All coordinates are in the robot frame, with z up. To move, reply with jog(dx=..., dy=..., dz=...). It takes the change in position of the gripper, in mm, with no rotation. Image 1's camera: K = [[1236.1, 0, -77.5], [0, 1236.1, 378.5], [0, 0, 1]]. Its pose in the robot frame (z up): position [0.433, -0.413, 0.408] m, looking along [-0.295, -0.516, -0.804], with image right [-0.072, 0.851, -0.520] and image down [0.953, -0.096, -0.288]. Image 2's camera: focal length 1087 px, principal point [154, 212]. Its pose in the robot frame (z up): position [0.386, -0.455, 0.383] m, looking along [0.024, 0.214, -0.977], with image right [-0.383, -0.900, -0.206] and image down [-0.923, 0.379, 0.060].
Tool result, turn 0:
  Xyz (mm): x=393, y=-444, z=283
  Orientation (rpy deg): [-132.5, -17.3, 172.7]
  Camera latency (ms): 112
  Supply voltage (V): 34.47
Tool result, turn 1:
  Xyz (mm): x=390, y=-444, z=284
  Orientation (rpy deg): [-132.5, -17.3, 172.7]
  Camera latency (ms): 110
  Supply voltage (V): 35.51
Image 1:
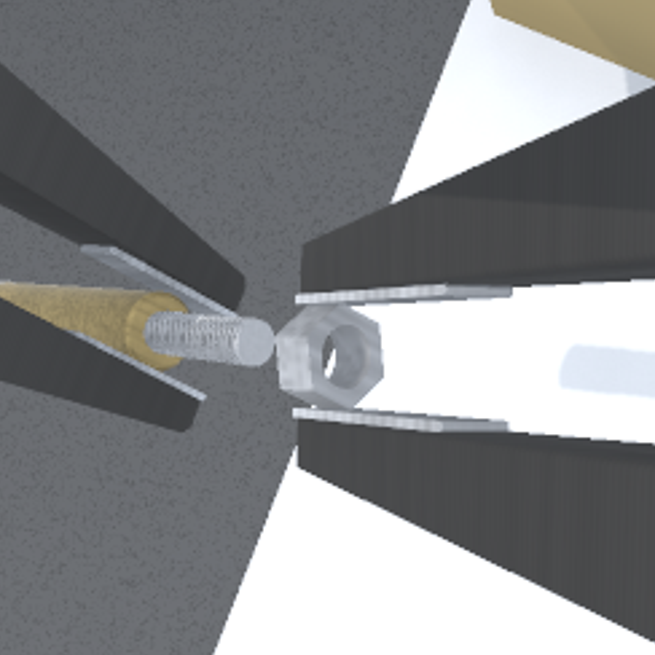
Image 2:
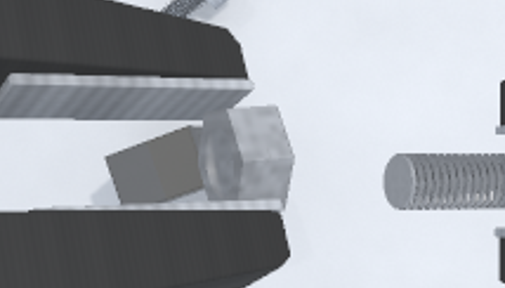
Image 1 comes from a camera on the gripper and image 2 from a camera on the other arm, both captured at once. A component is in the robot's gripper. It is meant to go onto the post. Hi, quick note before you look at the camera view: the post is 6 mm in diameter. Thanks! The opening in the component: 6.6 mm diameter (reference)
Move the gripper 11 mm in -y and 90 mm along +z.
jog(dx=0, dy=-11, dz=90)
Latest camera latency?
110 ms
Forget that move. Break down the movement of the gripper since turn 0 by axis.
x=-3, y=0, z=1
